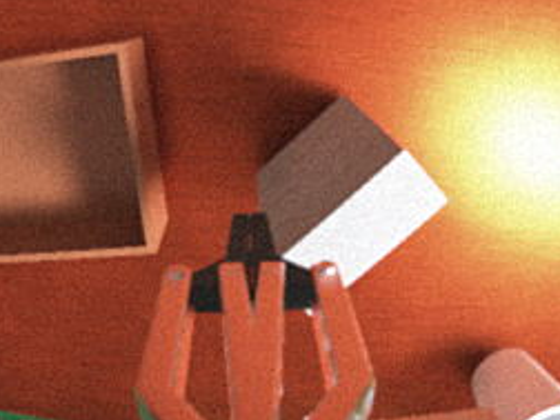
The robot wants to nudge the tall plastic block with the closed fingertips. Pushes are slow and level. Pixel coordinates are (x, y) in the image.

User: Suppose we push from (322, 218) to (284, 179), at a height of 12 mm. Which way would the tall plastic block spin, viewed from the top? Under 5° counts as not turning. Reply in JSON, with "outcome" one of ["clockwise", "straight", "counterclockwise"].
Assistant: {"outcome": "clockwise"}
